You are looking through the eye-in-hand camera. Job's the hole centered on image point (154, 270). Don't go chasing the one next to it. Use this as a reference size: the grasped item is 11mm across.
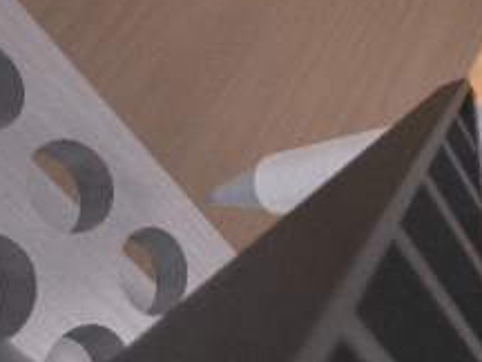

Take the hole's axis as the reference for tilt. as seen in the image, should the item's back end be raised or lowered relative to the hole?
it should be raised.
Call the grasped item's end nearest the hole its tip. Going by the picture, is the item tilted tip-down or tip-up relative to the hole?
tip-up
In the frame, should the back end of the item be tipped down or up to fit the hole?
up
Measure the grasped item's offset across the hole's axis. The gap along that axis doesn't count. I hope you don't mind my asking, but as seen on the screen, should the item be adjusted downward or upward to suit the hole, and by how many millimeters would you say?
Downward, 10 mm
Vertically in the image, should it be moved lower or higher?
Lower
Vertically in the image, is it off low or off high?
High
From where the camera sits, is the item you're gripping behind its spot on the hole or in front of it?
Behind
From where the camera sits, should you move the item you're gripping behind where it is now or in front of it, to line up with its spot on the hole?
In front
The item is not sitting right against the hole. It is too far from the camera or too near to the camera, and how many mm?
Too far from the camera, by 9 mm.
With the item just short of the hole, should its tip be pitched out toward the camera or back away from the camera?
Out toward the camera
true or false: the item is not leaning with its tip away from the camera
false
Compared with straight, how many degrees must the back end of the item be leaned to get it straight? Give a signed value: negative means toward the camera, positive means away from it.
+9°
